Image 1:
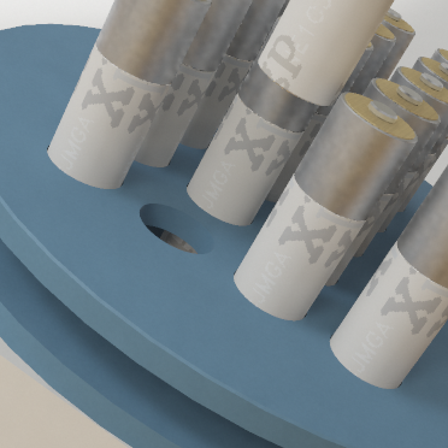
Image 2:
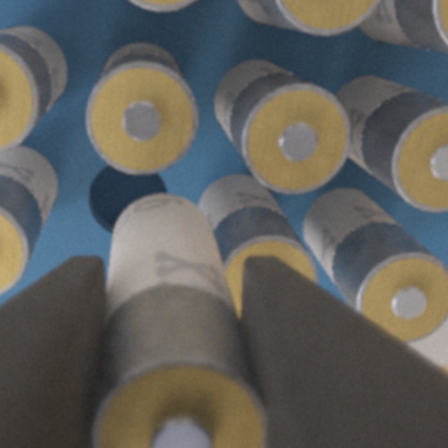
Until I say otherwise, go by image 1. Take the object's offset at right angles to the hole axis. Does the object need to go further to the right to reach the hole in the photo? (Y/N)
N
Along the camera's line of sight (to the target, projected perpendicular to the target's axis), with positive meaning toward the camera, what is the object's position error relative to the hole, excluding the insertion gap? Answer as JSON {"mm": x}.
{"mm": -1.9}
